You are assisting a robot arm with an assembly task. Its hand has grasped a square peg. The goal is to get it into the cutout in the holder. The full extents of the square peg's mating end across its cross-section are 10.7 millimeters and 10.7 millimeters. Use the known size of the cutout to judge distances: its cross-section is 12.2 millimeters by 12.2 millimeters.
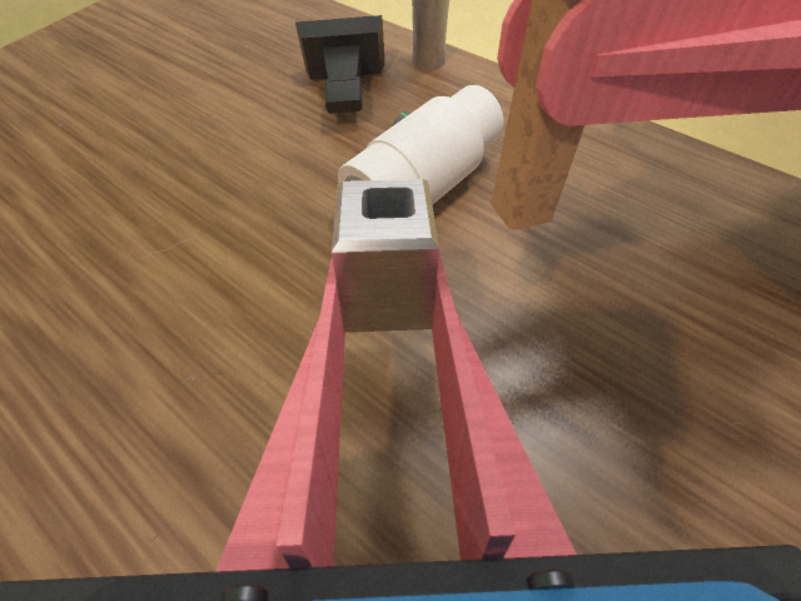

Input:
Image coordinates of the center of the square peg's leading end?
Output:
[521, 211]

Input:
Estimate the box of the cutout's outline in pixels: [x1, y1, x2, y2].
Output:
[361, 186, 416, 219]

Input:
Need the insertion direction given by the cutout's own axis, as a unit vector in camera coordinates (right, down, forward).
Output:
[0.01, 0.66, 0.75]

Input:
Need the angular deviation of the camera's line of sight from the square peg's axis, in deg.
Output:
54°

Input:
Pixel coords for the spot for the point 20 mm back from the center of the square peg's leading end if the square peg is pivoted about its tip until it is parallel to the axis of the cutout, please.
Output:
[543, 123]

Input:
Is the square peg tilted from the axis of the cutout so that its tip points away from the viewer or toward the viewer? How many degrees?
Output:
Away, 2°

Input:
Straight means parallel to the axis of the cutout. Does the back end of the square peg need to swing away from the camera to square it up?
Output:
Yes

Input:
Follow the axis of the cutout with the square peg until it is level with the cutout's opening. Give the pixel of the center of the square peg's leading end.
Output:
[520, 212]

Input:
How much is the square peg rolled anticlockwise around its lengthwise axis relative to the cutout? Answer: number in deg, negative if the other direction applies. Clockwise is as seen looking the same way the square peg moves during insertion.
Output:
15

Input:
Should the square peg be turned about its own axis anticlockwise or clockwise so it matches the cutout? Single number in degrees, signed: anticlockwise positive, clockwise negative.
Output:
-15

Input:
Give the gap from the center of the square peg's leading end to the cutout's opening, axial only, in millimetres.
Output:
0.3 mm

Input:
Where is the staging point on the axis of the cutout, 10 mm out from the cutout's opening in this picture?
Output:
[387, 163]

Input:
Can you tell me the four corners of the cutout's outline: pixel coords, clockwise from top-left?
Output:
[362, 188], [412, 186], [416, 217], [361, 219]
